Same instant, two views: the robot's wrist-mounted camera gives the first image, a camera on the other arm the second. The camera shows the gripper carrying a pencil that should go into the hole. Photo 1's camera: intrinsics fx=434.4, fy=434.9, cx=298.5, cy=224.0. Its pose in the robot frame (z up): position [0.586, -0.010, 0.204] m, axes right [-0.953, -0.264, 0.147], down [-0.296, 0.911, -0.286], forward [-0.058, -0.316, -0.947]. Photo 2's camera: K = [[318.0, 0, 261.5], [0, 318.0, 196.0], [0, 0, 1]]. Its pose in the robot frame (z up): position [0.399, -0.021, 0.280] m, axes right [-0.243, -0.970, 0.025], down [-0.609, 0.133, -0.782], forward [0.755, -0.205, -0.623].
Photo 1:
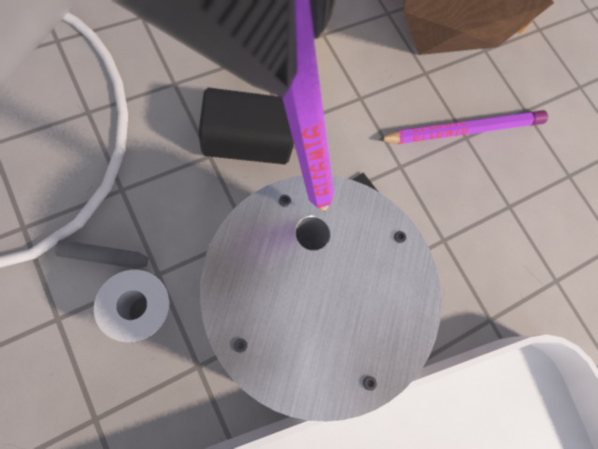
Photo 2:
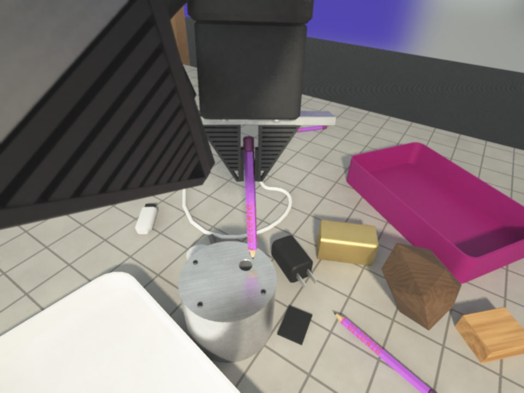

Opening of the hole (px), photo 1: (313, 233)
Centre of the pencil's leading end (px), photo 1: (324, 210)
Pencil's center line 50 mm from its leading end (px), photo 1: (306, 117)
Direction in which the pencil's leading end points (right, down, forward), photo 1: [0.13, 0.38, 0.91]
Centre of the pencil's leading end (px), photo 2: (253, 259)
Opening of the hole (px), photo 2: (245, 265)
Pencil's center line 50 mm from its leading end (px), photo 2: (250, 204)
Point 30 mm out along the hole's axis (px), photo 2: (245, 240)
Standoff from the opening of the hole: 7.2 mm
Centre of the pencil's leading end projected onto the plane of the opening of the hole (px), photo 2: (253, 264)
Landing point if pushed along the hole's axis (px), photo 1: (319, 217)

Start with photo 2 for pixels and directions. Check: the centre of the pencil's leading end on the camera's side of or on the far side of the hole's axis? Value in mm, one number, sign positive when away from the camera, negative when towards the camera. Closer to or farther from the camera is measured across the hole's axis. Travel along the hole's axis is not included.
0.5

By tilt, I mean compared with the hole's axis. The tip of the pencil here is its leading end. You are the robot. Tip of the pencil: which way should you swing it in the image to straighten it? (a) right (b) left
b

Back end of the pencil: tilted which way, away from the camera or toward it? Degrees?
Away from the camera, 17°

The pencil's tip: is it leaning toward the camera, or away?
toward
